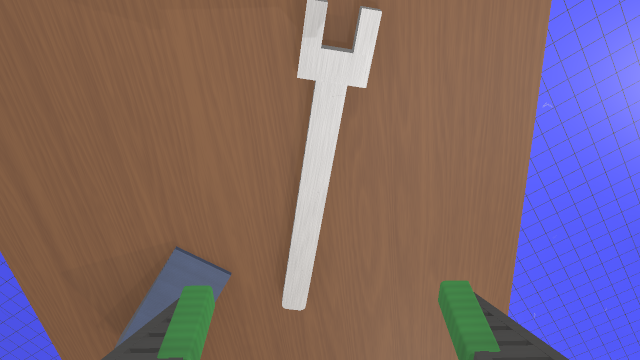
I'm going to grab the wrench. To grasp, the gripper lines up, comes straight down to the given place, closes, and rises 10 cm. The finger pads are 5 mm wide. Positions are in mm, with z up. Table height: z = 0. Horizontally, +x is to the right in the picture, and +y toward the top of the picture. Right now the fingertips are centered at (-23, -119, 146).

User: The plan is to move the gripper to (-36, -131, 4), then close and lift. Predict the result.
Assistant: It's held firmly, and lifts cleanly.
